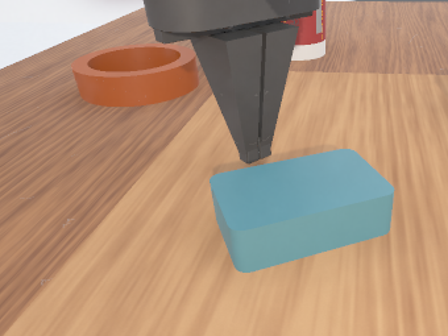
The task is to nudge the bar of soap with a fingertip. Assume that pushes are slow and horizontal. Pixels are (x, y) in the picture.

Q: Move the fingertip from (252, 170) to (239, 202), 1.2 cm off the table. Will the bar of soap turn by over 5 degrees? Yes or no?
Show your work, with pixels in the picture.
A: In the picture, it goes mostly down.
The center of mass is at (300, 203).
The push's line passes left of the center of mass.
Pushing down, left of the center of mass, turns it counterclockwise.
Answer: Yes
